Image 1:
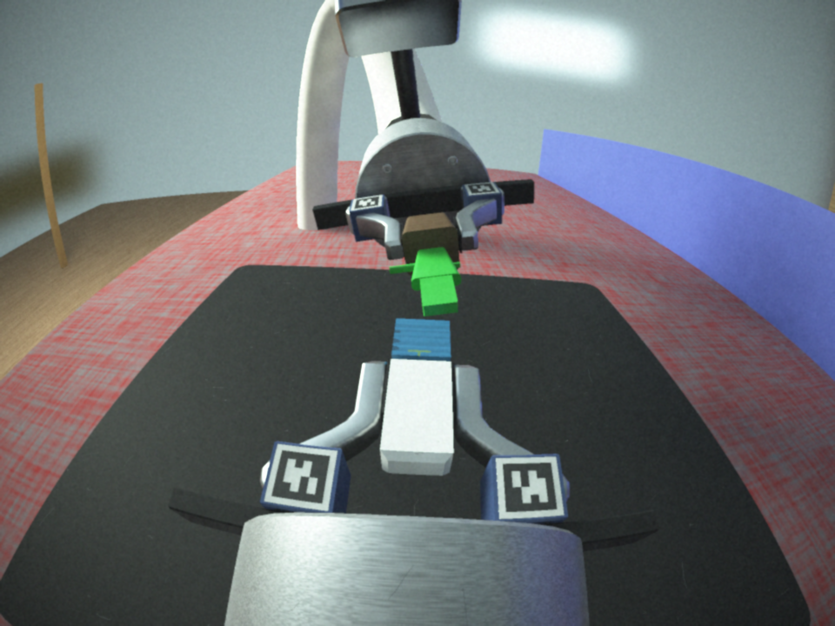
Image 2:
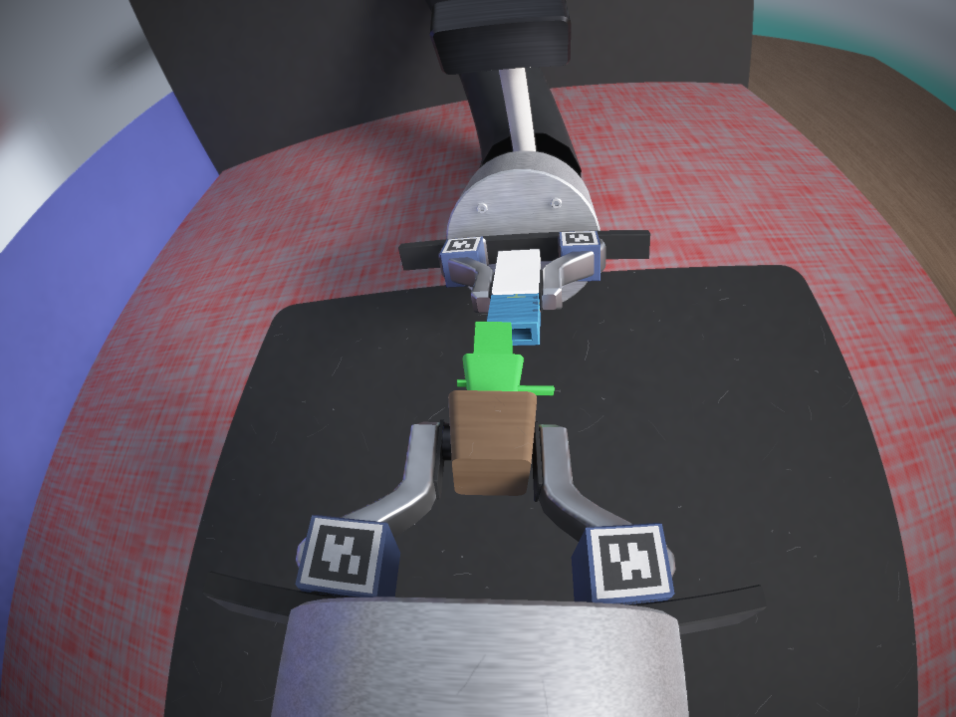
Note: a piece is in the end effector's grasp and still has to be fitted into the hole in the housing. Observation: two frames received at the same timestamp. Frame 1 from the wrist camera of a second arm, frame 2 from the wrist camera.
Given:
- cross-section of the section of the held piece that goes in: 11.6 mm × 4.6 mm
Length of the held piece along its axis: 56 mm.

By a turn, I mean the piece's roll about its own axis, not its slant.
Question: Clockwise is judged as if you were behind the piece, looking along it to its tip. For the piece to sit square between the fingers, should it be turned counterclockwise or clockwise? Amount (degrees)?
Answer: 0°
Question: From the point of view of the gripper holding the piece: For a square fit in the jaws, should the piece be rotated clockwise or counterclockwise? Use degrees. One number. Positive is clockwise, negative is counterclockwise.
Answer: 0
